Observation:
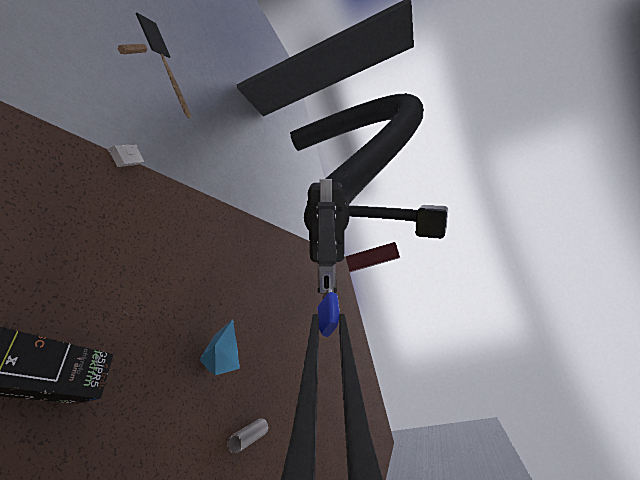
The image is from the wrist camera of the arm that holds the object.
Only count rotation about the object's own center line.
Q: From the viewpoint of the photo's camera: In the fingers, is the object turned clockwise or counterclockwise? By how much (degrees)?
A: clockwise, 32.0°

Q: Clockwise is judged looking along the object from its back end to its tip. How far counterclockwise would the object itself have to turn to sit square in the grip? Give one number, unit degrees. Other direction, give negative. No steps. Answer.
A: 32.0

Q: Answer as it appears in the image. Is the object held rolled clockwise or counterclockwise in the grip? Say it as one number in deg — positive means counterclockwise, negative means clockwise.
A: -32.0
